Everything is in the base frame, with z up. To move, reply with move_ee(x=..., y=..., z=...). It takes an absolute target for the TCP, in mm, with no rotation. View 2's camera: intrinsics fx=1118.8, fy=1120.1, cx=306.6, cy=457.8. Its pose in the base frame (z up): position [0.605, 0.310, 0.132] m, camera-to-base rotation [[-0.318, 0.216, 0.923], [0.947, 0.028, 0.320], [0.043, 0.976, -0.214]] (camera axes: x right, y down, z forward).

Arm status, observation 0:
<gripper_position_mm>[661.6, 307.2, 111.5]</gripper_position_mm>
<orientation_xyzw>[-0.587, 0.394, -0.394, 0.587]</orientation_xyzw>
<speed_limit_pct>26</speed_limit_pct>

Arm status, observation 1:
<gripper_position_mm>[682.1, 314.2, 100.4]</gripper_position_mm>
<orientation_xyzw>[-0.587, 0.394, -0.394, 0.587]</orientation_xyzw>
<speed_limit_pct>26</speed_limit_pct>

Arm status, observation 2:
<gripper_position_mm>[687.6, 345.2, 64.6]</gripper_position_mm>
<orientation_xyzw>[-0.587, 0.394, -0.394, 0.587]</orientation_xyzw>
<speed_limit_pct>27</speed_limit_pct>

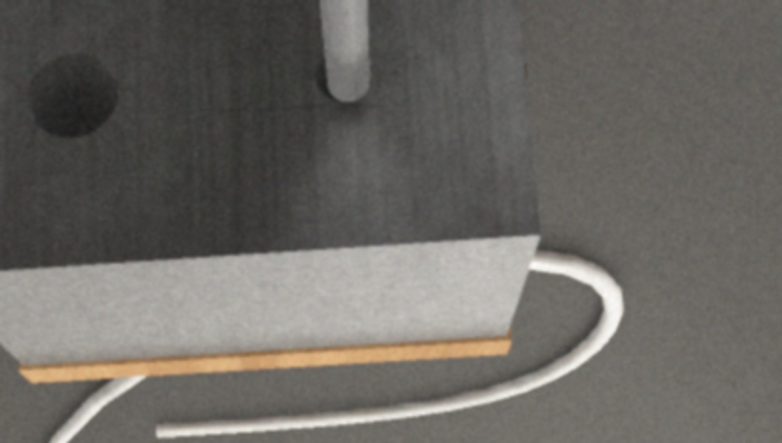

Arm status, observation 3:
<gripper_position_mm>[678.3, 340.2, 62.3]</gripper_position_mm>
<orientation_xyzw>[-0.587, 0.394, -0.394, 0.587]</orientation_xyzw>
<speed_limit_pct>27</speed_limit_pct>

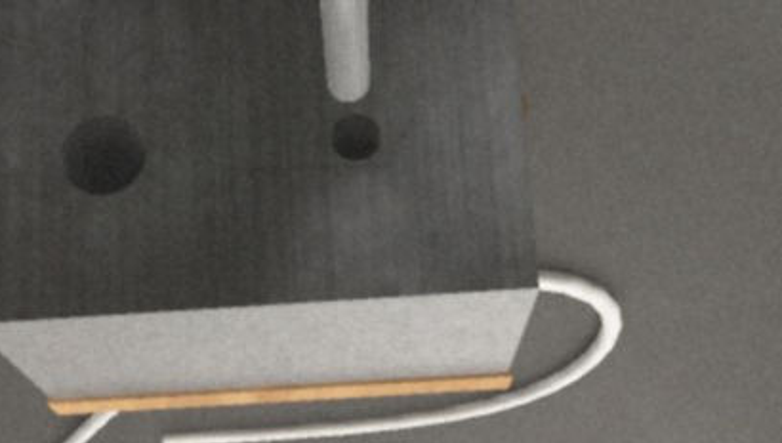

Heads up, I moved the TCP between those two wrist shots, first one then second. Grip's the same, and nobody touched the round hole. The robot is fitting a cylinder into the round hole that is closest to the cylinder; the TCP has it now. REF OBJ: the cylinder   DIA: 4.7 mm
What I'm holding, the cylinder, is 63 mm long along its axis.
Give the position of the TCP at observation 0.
[661.6, 307.2, 111.5]
